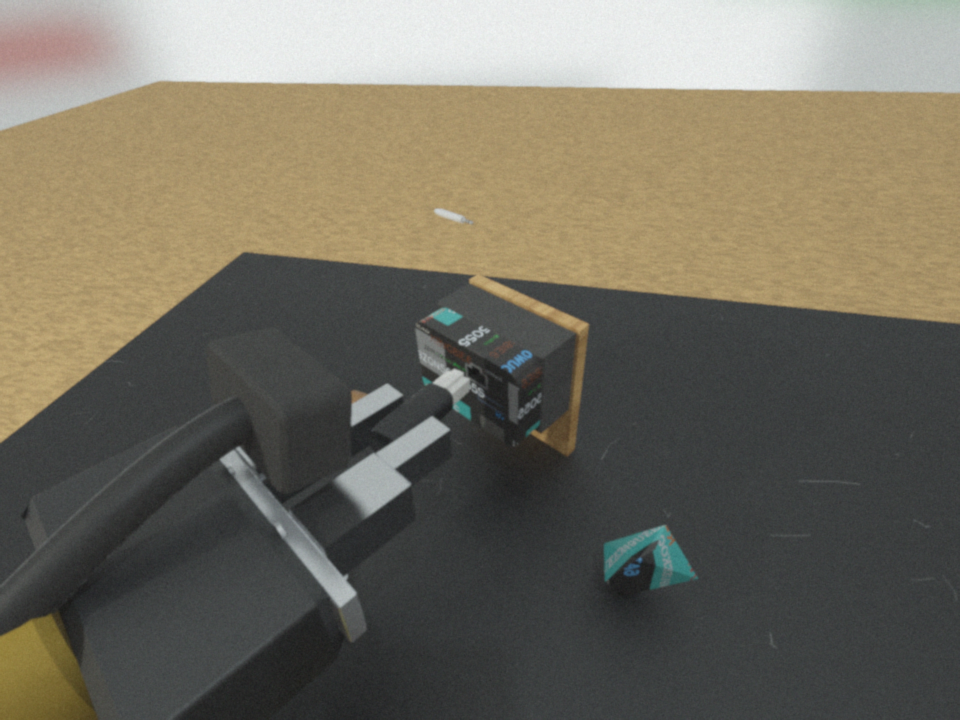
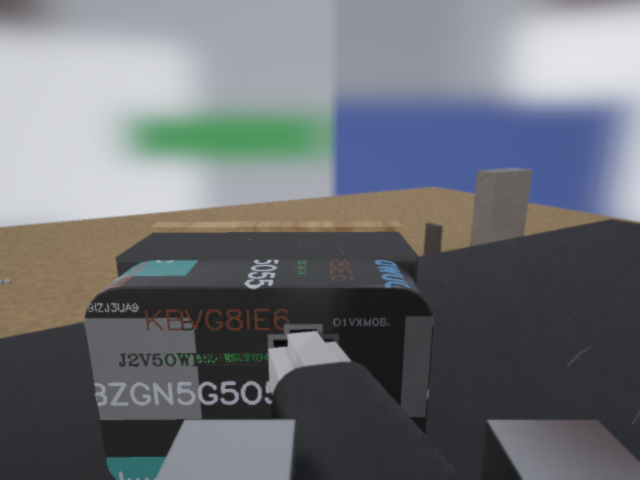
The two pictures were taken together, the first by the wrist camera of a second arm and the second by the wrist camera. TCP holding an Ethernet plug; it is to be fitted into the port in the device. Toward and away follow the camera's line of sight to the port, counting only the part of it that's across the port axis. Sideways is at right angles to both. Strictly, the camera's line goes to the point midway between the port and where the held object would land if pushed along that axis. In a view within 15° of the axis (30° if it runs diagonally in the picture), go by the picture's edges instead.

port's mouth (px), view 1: (476,376)
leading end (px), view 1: (458,380)
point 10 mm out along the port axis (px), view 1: (461,387)
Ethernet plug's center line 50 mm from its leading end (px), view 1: (388,441)
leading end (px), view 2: (302,363)
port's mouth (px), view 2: (303,355)
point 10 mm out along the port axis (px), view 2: (302,384)
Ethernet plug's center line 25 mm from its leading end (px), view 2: (345,446)
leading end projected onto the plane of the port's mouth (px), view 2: (304,331)
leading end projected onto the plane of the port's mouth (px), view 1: (476,368)
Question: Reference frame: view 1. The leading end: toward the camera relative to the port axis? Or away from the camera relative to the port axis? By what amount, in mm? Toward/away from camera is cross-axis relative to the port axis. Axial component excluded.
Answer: toward, 4.0 mm
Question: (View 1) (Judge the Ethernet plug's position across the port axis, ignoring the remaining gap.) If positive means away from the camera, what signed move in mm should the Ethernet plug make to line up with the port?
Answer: +4.0 mm
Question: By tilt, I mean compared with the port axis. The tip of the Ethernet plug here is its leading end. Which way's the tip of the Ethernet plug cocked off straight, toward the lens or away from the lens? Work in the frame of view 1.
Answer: Away
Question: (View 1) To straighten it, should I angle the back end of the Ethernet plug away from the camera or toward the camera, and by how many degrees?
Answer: Away from the camera, 15 degrees
